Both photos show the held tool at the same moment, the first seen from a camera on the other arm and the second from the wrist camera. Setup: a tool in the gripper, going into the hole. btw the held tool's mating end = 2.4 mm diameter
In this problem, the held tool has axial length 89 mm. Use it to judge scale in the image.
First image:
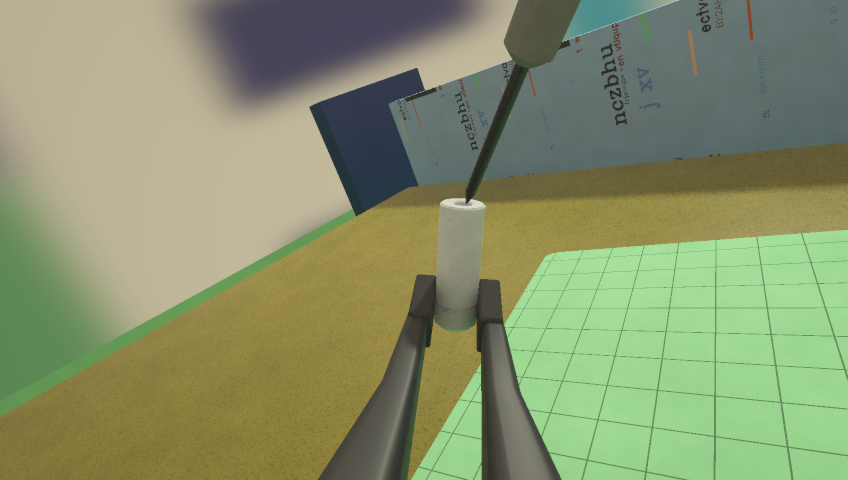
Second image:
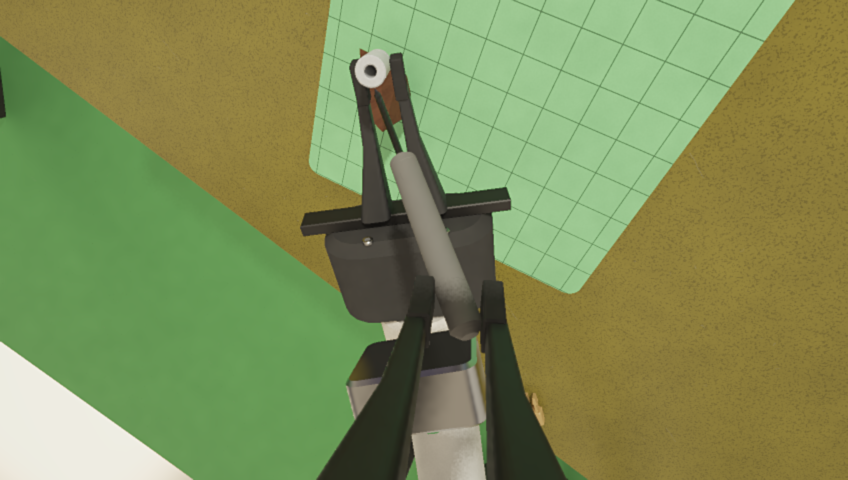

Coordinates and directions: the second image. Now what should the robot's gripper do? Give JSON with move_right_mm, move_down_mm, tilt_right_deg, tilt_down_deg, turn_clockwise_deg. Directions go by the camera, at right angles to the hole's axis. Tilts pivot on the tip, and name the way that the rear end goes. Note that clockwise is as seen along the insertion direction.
{"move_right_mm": -1.4, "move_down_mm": -5.2, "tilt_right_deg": -17, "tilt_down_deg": -28, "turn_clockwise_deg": 0}
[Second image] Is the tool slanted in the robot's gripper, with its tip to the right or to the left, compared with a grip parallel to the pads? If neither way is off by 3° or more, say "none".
left
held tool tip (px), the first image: (466, 203)
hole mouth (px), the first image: (462, 203)
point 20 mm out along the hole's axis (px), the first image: (469, 109)
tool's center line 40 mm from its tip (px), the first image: (545, 9)
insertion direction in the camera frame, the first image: [-0.04, 0.95, 0.31]
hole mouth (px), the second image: (370, 71)
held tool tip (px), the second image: (375, 88)
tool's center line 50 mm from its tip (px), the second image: (418, 203)
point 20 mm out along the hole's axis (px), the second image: (363, 79)
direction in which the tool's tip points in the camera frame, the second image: [-0.29, -0.80, 0.53]
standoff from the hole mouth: 1 mm
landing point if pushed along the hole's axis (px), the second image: (375, 88)
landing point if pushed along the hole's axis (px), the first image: (465, 209)
